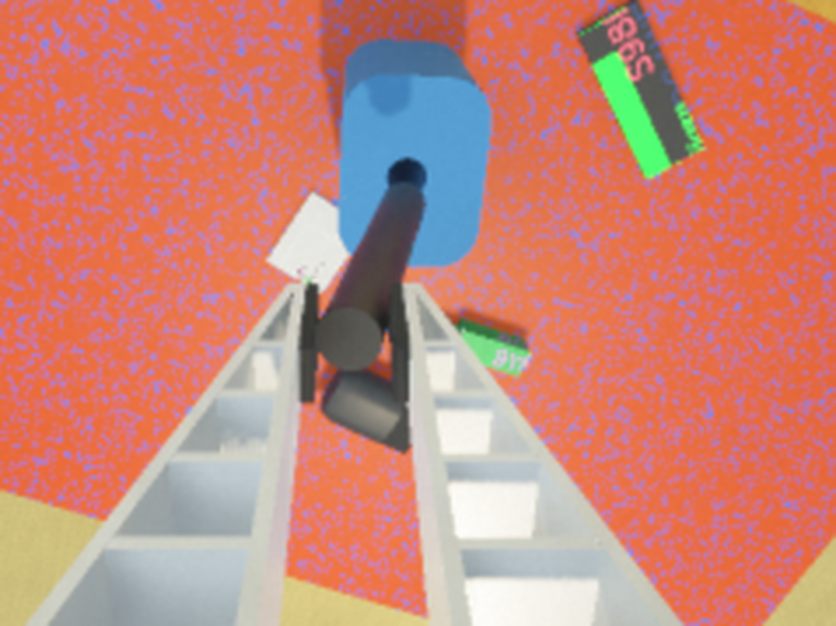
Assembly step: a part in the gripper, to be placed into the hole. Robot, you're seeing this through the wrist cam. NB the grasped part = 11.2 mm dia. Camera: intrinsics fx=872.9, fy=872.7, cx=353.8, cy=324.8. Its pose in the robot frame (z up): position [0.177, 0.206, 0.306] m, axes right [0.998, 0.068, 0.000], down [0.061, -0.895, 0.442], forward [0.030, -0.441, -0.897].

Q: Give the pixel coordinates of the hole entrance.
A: [406, 177]
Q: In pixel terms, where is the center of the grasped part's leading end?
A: [403, 204]
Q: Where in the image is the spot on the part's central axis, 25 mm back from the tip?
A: [391, 233]
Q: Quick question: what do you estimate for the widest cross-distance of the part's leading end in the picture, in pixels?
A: 45 px
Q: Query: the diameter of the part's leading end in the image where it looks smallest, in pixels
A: 43 px
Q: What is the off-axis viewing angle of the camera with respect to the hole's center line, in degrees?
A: 17°
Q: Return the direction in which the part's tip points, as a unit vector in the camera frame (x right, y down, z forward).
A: [0.16, -0.39, 0.91]
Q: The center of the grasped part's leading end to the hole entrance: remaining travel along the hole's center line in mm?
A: Can't tell exactly at this size: roughly 15 to 41 mm. A closer look would settle it.
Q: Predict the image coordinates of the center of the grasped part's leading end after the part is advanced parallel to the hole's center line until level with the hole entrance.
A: [398, 168]
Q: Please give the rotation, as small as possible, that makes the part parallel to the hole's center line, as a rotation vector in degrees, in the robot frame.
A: [2, 9, 0]
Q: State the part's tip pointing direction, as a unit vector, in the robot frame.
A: [0.16, -0.04, -0.99]
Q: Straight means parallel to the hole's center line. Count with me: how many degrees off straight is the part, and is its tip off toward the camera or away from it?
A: 5 degrees, away from the camera.
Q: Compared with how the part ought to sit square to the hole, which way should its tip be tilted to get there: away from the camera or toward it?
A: Toward it
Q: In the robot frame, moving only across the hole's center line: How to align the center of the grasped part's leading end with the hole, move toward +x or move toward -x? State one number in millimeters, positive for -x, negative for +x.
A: -2.7
